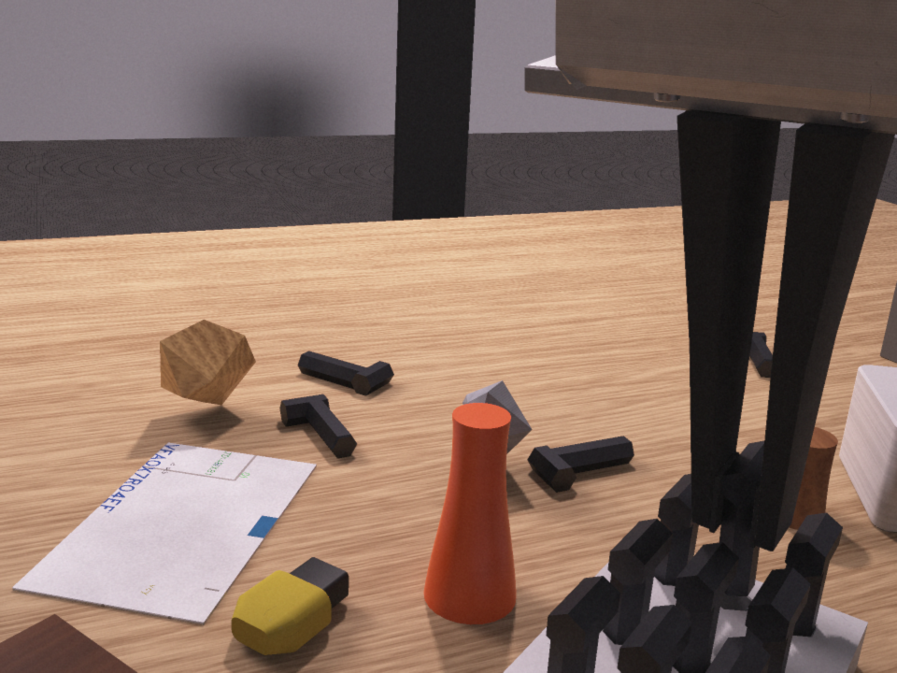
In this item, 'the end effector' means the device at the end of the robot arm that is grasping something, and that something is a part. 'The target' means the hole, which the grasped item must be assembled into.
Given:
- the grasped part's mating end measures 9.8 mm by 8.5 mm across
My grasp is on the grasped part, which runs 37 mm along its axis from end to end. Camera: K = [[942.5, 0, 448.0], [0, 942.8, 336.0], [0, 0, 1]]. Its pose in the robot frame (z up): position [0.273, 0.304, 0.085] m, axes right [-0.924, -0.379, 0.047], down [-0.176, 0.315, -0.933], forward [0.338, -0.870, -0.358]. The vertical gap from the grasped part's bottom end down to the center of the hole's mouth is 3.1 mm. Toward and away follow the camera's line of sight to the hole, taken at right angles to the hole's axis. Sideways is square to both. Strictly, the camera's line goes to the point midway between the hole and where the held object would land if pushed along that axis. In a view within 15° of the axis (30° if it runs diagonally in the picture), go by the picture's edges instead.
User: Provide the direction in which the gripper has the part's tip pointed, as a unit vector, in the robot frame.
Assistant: [-0.05, -0.13, -0.99]
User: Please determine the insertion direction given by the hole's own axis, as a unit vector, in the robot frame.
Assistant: [0.00, 0.00, -1.00]
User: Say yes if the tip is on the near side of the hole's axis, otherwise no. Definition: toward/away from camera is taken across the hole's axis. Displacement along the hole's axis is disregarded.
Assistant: No
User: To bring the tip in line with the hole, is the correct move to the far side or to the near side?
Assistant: Near side
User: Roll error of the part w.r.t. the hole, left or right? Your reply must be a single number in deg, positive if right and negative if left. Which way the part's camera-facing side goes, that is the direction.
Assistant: -2
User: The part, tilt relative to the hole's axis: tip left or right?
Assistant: Right
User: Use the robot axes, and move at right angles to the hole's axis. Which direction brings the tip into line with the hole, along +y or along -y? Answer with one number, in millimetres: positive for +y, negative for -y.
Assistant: 1.1
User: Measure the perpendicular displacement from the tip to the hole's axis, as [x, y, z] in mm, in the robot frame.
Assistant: [0.3, 1.1, 0.0]
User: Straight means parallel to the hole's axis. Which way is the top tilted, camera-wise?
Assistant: Toward the camera.
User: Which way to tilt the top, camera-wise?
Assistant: Away from the camera.
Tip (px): (734, 585)
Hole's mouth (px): (731, 598)
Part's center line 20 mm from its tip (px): (742, 522)
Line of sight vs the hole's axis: 56°
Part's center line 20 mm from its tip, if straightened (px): (747, 517)
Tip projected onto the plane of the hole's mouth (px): (732, 596)
